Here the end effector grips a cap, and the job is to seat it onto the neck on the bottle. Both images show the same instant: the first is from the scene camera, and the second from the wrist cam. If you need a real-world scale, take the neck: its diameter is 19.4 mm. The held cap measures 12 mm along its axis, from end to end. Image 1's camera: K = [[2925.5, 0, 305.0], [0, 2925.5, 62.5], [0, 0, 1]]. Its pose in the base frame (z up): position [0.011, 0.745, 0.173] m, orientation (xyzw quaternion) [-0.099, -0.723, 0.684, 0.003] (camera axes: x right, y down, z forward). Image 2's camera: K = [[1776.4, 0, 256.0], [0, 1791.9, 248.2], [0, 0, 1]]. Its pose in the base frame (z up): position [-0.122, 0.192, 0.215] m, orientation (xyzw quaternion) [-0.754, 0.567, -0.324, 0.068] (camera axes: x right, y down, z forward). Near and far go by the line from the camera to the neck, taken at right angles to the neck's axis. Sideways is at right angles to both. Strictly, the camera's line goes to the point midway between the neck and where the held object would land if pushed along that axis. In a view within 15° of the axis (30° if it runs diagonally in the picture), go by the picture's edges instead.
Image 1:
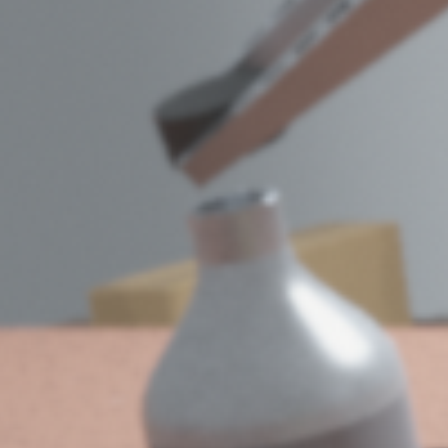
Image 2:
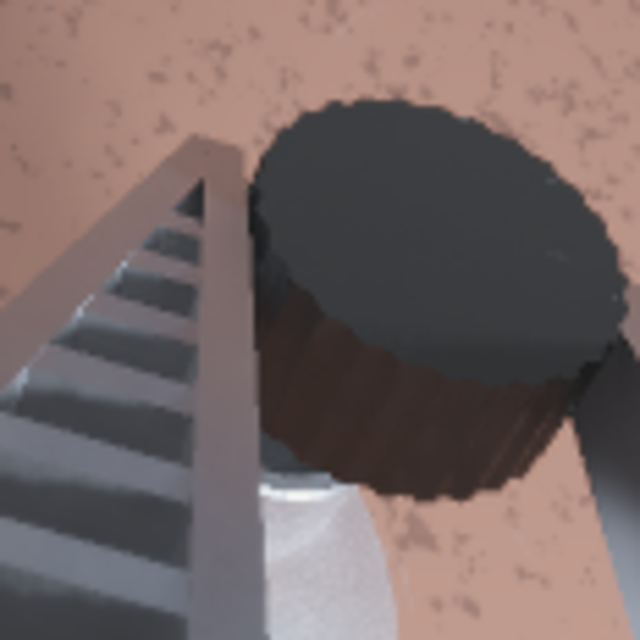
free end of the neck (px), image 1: (231, 201)
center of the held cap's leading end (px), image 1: (230, 145)
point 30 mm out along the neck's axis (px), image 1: (201, 59)
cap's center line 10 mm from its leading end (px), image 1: (214, 101)
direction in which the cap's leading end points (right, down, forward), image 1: [0.33, 0.91, 0.24]
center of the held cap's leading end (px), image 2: (383, 350)
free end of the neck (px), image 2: (276, 380)
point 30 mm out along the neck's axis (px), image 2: (452, 134)
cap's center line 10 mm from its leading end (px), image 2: (435, 251)
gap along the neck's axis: 11 mm
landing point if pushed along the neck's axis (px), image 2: (324, 425)
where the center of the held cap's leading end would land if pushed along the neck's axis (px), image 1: (241, 195)
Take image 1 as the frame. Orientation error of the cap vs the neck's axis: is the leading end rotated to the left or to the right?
right
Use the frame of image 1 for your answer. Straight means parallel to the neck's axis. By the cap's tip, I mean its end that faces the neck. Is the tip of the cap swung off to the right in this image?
Yes.
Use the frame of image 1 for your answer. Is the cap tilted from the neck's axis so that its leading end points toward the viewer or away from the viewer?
away
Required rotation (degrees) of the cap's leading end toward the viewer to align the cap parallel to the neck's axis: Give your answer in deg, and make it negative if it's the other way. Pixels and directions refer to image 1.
5.5
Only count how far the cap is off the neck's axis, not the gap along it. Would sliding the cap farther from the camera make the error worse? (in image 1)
Yes
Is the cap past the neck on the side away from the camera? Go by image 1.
Yes
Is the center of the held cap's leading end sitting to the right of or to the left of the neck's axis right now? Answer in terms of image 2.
right
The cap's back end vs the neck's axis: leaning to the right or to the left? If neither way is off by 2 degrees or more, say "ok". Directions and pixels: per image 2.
left
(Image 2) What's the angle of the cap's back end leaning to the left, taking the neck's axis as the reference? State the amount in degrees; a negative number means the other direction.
7.7
